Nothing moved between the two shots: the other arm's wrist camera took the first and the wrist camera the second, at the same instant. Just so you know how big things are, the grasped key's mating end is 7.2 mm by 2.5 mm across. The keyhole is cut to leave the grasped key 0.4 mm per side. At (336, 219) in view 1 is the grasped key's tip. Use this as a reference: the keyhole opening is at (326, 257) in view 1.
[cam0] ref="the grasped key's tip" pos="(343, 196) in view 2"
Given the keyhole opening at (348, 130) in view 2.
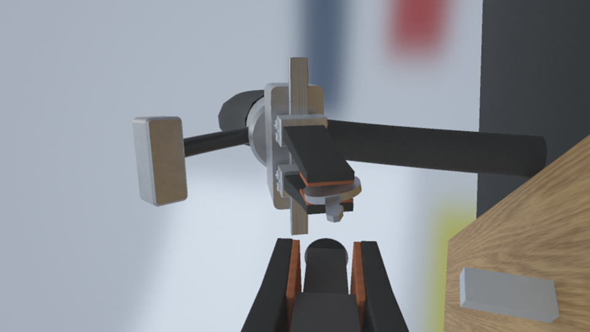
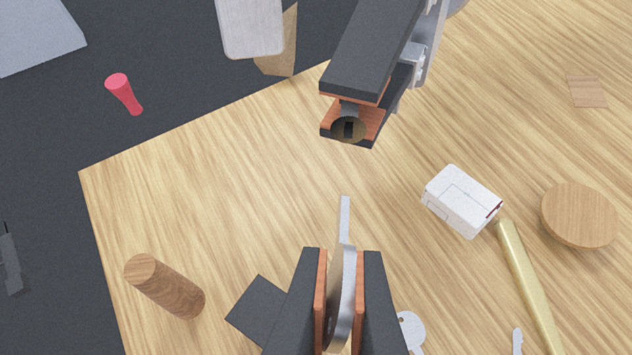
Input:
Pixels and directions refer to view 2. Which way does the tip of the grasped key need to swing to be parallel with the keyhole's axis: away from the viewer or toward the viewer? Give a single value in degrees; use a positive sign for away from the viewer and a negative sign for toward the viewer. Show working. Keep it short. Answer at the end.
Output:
If it were straight, the grasped key would be seen about 51° from end-on
It's seen about 49° from end-on
Its tail end leans 51 - 49 = 2° toward the viewer, so its tip points away from the viewer
Answer: -2

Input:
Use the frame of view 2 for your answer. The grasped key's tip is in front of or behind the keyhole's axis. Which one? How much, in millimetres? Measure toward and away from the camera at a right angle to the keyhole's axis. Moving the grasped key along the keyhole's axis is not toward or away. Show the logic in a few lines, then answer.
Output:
View 2: tip at (343, 196), keyhole at (348, 130)
View 1: tip at (336, 219), keyhole at (326, 257)
Let g be the gap along the axis, d the offset away from view 2's camera, and s the offset to the right in view 2
s ≈ -0.1 mm
In view 2 it looks 20.9 mm out along the axis: 0.66 g + 0.75 d = 20.9
In view 1 it looks 3.6 mm across the axis (right is positive): 1.0 d + 0.01 s = 3.6
Solving: g = 27.6 mm, d = 3.6 mm
Answer: 3.6 mm behind

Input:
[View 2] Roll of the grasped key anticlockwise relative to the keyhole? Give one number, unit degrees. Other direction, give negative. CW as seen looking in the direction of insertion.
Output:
-12

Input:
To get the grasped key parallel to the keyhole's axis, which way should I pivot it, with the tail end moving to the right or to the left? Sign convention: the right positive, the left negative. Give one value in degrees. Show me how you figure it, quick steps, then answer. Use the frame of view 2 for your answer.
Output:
Tip at (343, 196)
30 mm back along its center line: (338, 281)
If it were straight, that would be at (337, 283)
The difference has a component of 1.6 px to the right
At about 3.76 px/mm, that's 1.6 / 3.76 = 0.4 mm
Its tail end leans asin(0.4 / 30) = 1° that way, so its tip points to the left
Answer: -1

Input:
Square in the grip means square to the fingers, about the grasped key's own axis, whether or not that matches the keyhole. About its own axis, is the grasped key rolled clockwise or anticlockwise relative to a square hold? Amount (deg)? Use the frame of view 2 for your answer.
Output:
12 deg clockwise
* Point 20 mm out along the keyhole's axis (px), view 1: (326, 228)
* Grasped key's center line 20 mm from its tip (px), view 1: (333, 199)
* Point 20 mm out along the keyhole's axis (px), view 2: (345, 171)
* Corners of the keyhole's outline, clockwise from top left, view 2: (344, 121), (353, 121), (352, 138), (343, 138)
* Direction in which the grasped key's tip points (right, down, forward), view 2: [0.09, -0.72, 0.68]
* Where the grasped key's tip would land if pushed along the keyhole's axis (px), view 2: (347, 137)
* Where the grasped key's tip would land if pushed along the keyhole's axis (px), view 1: (338, 257)
